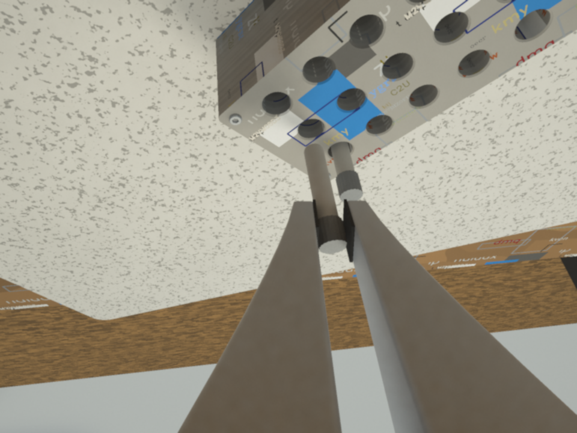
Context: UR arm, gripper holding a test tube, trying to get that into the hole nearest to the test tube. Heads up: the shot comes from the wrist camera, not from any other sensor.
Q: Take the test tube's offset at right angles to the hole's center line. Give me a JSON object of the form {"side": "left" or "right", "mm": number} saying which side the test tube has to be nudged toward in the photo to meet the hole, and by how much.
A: {"side": "right", "mm": 1}

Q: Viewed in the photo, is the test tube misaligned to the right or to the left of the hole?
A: Left

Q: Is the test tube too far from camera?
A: No
